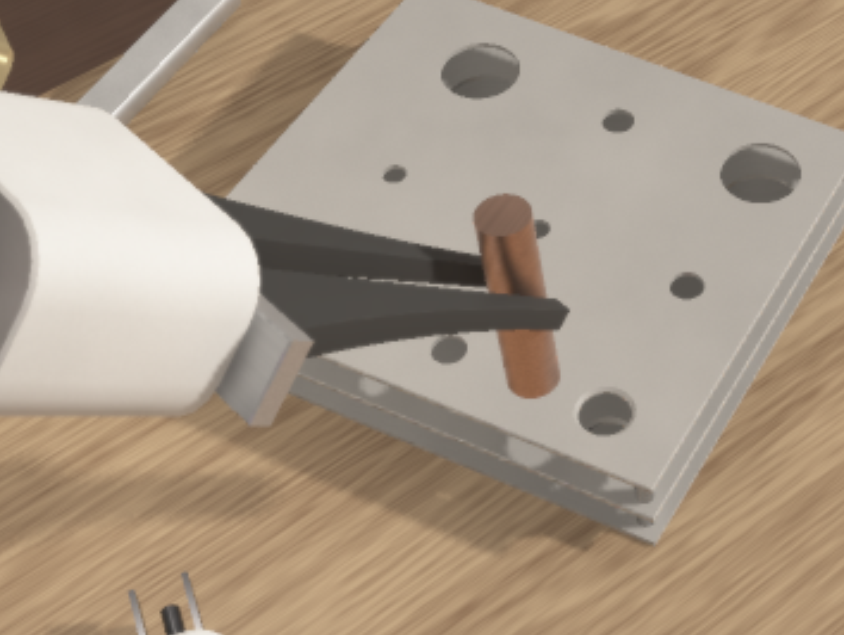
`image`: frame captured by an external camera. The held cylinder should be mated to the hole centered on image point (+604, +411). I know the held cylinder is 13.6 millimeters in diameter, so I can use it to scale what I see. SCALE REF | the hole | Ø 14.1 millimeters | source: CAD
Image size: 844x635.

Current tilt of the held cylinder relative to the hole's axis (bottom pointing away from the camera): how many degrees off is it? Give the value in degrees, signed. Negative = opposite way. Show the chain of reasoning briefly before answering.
If it were straight, the held cylinder would be seen about 36° from end-on
It's seen about 39° from end-on
Its back end leans 39 - 36 = 3° away from the camera, so its bottom points toward the camera
Answer: -3

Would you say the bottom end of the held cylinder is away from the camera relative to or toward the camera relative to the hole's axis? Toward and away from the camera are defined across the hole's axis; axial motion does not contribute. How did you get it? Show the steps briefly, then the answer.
Bottom at (533, 377), hole at (604, 411)
Gap along the axis ≈ 21.0 mm
Pushed straight in, it lands at (539, 424)
Its miss has a component of 5.0 px toward the camera
Scale that way ≈ 3.12 px/mm
Offset = 5.0 / 3.12 = 1.6 mm
Answer: Toward

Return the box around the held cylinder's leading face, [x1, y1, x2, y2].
[506, 356, 560, 398]

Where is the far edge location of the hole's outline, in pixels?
(602, 390)

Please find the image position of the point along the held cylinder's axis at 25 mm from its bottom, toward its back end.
(521, 313)

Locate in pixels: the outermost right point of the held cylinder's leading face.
(560, 373)

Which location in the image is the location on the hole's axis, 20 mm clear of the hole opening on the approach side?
(601, 366)

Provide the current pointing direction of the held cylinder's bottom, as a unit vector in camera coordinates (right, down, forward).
[-0.02, 0.69, 0.72]

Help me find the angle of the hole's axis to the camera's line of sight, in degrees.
35

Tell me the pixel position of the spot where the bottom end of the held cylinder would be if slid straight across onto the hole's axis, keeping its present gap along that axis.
(600, 364)

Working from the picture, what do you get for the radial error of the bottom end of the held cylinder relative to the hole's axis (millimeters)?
17.2
